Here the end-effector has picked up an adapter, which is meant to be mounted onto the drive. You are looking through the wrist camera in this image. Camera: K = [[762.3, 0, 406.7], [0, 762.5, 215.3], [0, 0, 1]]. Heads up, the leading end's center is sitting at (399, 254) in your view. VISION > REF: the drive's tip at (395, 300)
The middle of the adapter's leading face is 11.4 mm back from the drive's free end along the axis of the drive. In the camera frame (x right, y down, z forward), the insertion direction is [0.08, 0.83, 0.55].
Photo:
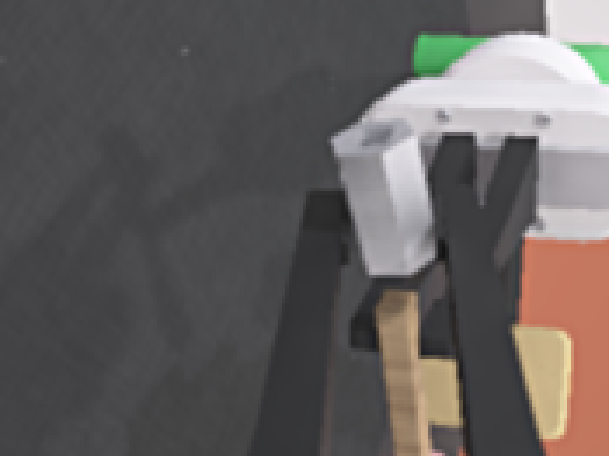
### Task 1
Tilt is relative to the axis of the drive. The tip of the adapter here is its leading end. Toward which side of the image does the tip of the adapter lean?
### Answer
Right

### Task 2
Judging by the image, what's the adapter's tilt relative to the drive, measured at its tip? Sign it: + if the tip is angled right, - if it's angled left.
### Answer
6°

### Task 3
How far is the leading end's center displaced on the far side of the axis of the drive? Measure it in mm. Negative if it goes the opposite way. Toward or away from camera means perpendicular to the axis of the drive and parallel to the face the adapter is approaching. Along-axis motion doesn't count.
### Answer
-1

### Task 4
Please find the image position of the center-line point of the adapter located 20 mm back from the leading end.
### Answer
(377, 157)

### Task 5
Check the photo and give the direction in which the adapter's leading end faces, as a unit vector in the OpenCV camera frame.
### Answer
[0.19, 0.85, 0.49]

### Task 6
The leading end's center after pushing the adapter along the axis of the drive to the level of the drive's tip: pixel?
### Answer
(404, 302)
